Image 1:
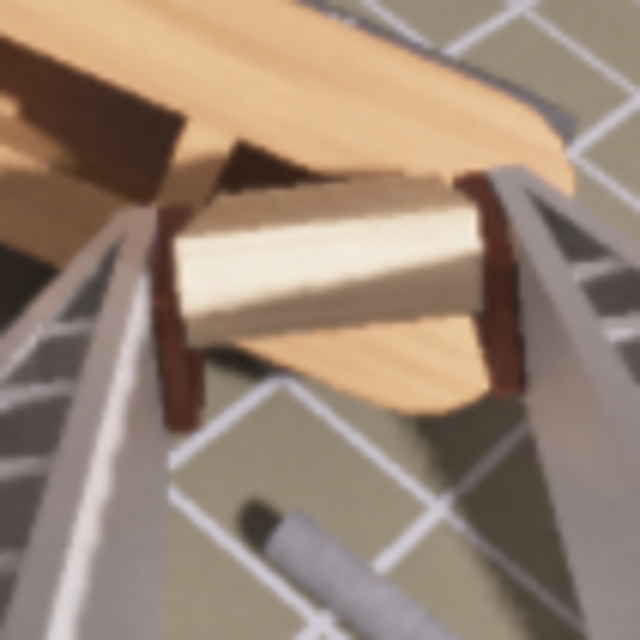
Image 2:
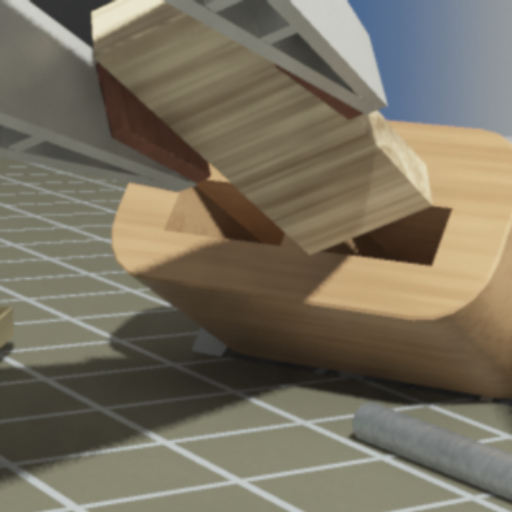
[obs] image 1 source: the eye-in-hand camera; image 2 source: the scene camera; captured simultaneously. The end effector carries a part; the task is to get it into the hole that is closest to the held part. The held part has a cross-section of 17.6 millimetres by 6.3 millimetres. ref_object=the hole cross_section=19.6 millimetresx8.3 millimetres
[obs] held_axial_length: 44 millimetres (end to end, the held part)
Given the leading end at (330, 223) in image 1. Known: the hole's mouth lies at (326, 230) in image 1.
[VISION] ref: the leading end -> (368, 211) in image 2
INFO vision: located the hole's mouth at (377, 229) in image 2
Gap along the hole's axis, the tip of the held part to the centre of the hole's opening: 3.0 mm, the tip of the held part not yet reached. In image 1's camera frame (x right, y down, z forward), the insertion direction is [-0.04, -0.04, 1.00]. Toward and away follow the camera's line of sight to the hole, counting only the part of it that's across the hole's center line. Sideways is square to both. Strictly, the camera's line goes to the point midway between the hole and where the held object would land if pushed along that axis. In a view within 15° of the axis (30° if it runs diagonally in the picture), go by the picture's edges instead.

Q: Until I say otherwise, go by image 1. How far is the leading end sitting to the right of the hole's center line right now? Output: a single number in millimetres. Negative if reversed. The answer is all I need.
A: +0.3
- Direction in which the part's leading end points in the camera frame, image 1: [-0.03, -0.01, 1.00]
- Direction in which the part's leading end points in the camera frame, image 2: [0.35, 0.39, 0.85]
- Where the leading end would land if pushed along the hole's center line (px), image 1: (330, 219)

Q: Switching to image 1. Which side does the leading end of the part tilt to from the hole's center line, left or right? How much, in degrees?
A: Right, 1°

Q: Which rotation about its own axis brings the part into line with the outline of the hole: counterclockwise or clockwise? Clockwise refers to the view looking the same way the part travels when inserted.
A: Clockwise

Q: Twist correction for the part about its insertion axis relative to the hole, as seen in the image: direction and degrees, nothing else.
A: clockwise 30°
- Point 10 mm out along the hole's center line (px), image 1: (327, 244)
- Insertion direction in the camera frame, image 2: [0.34, 0.37, 0.87]
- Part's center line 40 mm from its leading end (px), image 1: (330, 270)
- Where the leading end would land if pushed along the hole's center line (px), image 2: (379, 222)
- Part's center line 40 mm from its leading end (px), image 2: (184, 23)

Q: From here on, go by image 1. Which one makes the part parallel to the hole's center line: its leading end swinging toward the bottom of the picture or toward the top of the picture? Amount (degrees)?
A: Up, 2°

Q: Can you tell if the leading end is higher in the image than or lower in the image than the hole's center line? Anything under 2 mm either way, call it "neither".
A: neither
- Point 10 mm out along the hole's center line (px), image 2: (339, 191)

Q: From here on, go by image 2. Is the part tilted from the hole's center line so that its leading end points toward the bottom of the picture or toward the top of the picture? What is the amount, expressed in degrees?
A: 0°
